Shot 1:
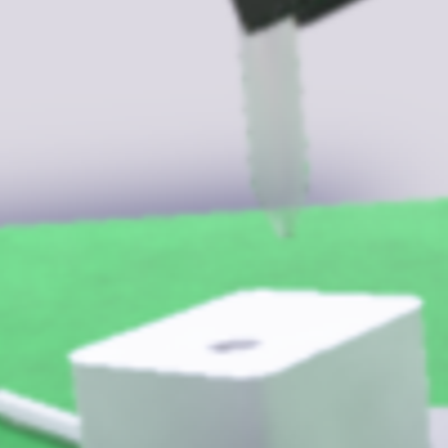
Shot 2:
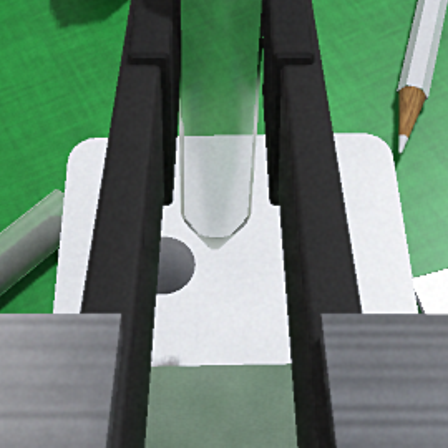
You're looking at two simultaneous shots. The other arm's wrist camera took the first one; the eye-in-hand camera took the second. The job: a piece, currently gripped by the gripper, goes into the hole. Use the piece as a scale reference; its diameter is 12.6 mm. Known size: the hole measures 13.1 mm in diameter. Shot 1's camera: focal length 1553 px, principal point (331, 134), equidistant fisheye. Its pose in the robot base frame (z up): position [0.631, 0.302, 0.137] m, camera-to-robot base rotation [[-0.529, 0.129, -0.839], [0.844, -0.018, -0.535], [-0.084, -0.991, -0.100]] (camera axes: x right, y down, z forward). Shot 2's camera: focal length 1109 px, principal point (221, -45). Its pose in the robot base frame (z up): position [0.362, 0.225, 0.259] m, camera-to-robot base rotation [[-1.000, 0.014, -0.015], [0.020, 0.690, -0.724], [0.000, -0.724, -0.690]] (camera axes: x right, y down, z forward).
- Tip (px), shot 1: (285, 237)
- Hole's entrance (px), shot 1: (233, 345)
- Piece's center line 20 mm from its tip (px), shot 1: (277, 144)
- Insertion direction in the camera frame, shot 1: [0.08, 0.99, 0.10]
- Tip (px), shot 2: (214, 242)
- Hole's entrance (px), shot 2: (162, 265)
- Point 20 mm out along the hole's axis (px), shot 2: (159, 208)
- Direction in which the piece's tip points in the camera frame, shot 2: [-0.02, 0.73, 0.68]
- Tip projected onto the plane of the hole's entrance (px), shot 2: (215, 304)
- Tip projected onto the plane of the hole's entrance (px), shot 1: (294, 336)
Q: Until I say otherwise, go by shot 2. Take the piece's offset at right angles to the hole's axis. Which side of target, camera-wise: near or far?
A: Near.
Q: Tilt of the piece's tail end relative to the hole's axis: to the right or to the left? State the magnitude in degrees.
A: 1° right
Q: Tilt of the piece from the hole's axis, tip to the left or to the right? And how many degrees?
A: 1° left
